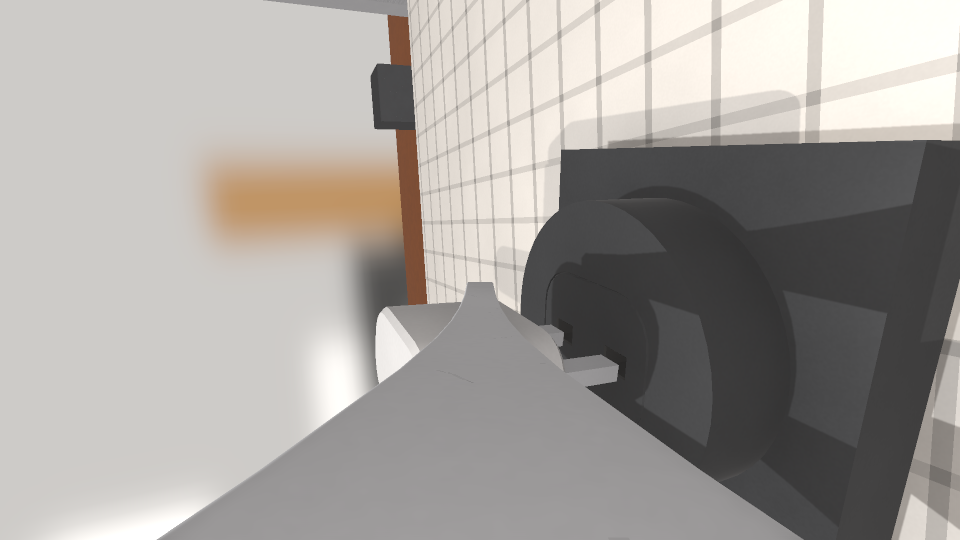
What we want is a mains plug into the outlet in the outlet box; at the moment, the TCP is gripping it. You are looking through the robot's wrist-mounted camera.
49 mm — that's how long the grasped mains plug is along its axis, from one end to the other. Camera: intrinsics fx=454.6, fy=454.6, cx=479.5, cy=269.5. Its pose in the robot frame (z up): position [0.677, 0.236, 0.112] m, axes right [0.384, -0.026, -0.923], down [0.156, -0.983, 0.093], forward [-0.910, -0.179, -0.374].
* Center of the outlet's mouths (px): (587, 345)
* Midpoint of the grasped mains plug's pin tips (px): (582, 349)
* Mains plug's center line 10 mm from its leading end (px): (549, 354)
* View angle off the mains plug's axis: 54°
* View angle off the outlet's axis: 56°
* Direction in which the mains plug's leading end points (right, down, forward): [0.91, -0.03, 0.41]
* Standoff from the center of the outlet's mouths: 3.1 mm
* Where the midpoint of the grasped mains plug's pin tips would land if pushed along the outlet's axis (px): (592, 347)

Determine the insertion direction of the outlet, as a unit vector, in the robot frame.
[0.00, 0.00, -1.00]

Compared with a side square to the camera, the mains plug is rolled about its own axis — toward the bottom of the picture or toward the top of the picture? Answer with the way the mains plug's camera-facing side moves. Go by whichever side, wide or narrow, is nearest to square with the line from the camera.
Down

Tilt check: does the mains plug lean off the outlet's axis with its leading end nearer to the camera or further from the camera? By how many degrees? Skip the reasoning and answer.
Further, 3°

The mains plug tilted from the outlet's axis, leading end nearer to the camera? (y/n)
No

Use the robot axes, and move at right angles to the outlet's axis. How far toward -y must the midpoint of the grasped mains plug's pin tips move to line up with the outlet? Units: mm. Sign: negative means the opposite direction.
0.0

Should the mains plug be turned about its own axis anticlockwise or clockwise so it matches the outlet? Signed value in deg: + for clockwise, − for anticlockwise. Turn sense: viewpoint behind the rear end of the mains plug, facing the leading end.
0

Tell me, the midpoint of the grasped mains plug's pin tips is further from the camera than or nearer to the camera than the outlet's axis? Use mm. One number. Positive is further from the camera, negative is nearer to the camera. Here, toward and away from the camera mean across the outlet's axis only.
-2.0

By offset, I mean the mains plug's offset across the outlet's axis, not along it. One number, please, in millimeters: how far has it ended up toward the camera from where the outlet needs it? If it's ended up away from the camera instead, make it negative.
+2.0 mm
